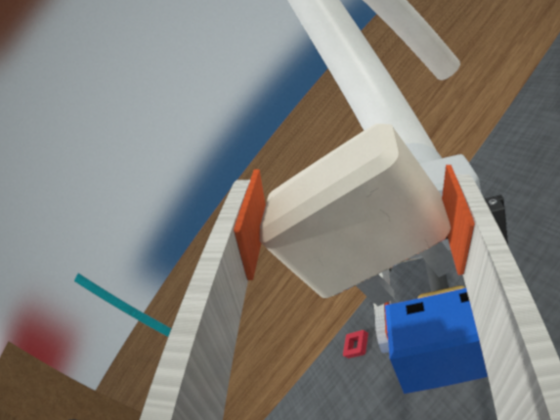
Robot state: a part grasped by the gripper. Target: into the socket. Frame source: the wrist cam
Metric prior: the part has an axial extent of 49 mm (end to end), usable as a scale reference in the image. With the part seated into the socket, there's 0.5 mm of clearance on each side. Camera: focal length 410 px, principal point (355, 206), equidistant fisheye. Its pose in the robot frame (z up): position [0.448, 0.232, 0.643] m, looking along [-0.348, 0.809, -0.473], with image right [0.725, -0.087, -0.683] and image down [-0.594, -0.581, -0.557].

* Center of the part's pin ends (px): (416, 284)
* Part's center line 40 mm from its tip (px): (338, 198)
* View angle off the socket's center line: 39°
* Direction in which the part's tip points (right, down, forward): [0.58, 0.66, 0.48]
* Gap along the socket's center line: 33.8 mm
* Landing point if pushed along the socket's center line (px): (431, 343)
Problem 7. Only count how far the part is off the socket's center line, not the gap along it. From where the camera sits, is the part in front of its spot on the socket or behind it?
in front
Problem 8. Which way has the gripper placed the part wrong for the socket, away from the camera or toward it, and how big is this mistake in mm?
Toward the camera, 18.0 mm.
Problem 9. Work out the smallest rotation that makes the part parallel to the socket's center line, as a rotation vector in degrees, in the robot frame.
[1, 20, -1]
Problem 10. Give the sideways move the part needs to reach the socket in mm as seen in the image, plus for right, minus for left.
+7.4 mm
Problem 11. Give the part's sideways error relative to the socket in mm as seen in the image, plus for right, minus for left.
-7.4 mm
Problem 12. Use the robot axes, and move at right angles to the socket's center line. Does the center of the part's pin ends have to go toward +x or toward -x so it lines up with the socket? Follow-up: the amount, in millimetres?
+x, 7.2 mm
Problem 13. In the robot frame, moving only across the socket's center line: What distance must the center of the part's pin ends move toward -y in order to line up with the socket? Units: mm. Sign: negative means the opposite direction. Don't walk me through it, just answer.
-17.6
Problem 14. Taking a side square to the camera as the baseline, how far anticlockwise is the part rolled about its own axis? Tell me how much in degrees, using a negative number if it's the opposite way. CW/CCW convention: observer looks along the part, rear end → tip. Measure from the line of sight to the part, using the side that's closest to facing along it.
-23
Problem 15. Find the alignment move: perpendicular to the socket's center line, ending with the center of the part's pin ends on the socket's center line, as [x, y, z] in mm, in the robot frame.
[7.2, 17.6, -4.0]
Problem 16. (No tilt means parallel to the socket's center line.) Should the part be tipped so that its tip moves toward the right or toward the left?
Its tip should move toward the left.
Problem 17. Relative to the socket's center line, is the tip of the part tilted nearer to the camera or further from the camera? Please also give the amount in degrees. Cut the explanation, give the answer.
Nearer, 1°
